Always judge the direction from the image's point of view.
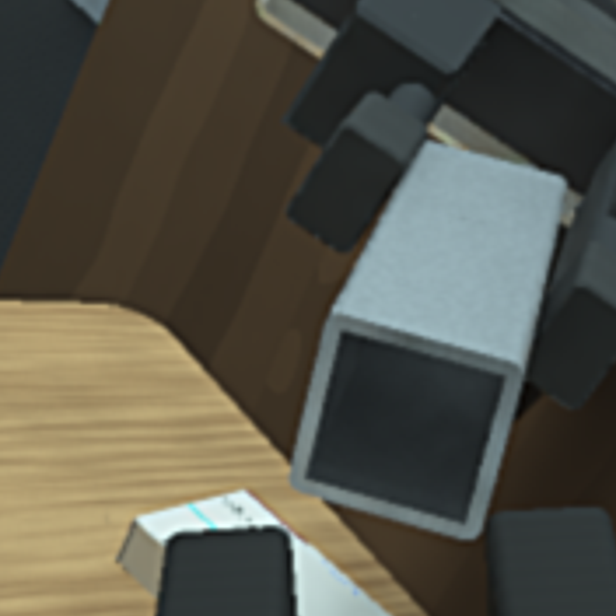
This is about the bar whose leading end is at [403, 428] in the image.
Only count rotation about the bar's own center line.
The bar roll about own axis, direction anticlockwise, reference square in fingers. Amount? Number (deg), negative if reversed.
19
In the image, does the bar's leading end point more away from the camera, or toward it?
Toward
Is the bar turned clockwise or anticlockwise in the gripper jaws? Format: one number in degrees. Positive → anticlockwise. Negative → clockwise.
19
